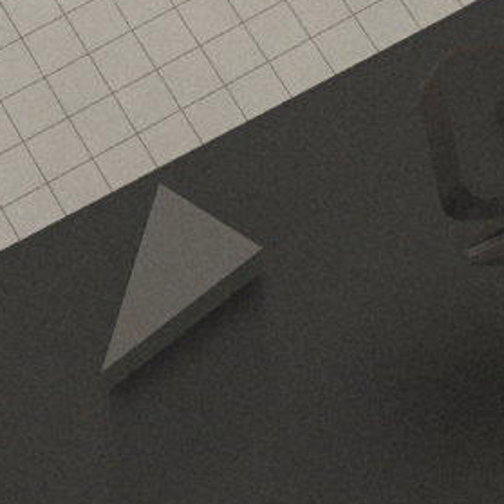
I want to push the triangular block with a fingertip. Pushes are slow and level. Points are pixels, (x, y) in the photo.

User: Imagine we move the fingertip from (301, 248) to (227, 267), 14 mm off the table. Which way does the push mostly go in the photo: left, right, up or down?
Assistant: left

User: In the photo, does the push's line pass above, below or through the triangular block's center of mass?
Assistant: Through it

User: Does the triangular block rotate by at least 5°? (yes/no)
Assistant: no
